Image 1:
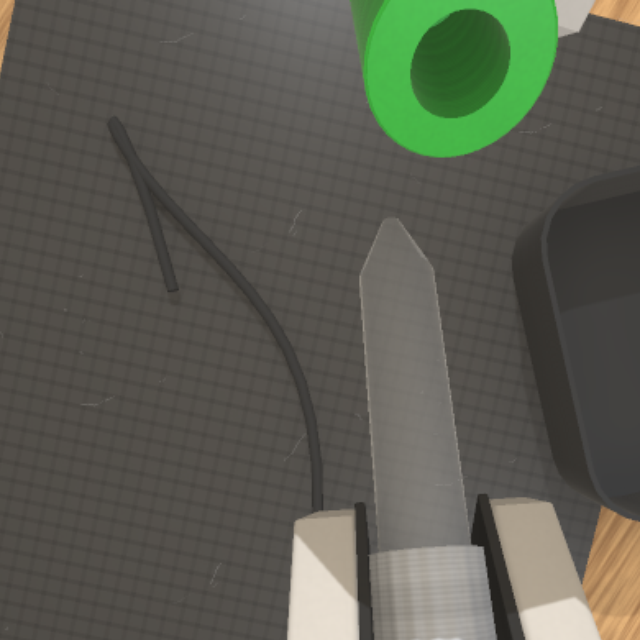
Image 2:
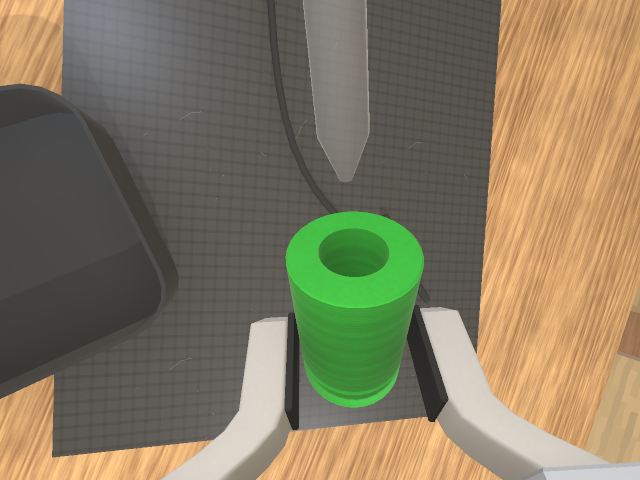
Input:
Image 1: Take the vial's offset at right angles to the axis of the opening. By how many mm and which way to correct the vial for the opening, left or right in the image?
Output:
14.7 mm right
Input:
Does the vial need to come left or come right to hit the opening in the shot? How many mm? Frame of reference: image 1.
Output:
Right, 14.7 mm
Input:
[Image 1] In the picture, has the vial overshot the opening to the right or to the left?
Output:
It has overshot to the left.
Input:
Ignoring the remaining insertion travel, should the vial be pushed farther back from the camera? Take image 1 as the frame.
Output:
No.
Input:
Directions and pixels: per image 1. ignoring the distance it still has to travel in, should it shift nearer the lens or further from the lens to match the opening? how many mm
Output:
nearer the lens, 18.9 mm
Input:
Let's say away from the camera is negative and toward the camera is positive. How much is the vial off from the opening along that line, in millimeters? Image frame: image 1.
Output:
-18.9 mm
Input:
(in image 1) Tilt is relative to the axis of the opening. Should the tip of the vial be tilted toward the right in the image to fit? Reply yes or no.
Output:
no
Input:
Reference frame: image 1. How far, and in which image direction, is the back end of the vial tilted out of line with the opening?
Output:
4.9° to the left
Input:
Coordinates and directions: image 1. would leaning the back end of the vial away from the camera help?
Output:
no
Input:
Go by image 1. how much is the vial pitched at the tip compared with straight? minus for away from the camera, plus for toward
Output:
+11.2°
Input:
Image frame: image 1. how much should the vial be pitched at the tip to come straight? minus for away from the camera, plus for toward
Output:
-11.2°
